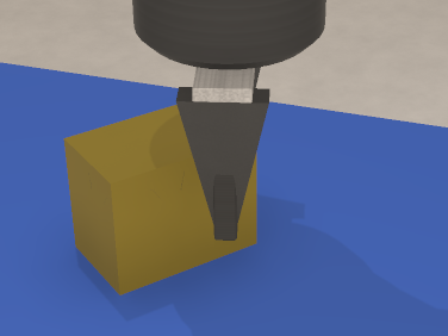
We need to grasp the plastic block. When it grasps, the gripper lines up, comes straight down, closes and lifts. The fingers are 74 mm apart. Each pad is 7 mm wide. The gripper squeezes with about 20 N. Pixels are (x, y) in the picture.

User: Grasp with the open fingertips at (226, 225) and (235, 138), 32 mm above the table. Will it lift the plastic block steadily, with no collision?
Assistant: No.
